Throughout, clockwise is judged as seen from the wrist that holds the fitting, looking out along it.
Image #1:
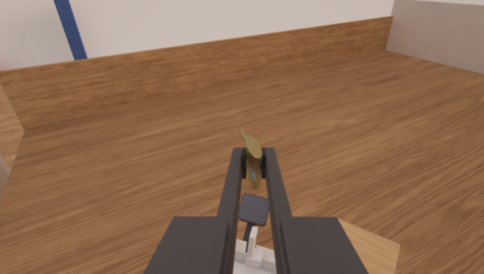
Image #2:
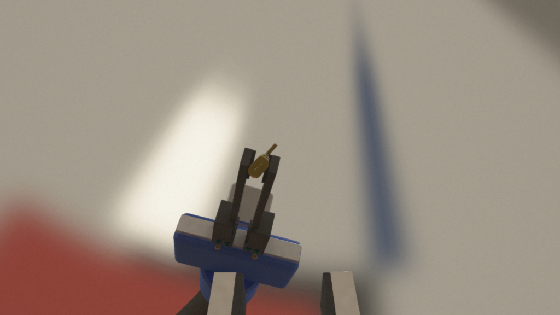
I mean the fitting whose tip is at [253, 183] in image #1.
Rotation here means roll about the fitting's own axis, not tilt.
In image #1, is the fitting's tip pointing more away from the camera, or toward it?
Away
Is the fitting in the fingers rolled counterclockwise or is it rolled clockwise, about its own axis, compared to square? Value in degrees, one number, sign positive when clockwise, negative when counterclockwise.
-27
